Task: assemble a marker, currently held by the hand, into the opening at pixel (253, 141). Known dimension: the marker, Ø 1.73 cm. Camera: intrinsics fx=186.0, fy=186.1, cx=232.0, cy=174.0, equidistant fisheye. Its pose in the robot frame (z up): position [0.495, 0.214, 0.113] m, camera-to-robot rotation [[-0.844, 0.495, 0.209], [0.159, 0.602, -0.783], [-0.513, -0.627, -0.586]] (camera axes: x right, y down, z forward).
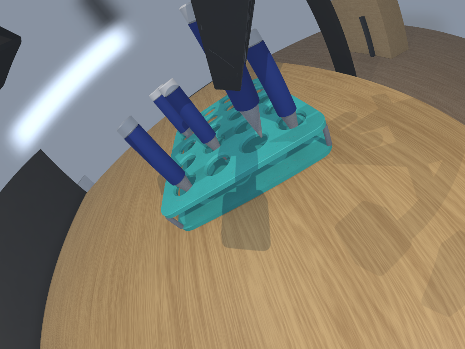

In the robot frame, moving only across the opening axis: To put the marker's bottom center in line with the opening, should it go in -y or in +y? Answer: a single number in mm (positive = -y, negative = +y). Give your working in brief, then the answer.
Move right ≈ -7.5 mm, along [-1.00, 0.00, 0.00]
Move away from the camera ≈ 13.6 mm, along [0.00, -1.00, 0.00]
y: -7.5 × 0.0 + 13.6 × -1.0 = -13.6 mm
So: 13.6

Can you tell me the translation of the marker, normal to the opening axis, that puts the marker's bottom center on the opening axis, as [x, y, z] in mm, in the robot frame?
[7.5, -13.6, 0.0]

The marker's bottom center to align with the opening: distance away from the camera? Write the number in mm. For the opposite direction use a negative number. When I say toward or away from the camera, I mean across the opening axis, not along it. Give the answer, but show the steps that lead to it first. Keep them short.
Bottom at (261, 136), opening at (253, 141)
Gap along the axis ≈ 8.0 mm
Pushed straight in, it lands at (265, 144)
Its miss has a component of 8.9 px towards the camera
Scale that way ≈ 0.66 px/mm
Offset = 8.9 / 0.66 = 13.5 mm
So: 13.5

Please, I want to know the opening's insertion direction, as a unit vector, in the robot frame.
[0.00, 0.00, -1.00]

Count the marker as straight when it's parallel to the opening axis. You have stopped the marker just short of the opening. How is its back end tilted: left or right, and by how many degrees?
Right, 5°

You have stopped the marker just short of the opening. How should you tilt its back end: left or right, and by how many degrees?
Left, 5°

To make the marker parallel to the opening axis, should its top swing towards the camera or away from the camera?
Away
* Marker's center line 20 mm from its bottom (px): (253, 117)
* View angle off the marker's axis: 45°
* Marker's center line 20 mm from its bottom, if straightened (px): (249, 116)
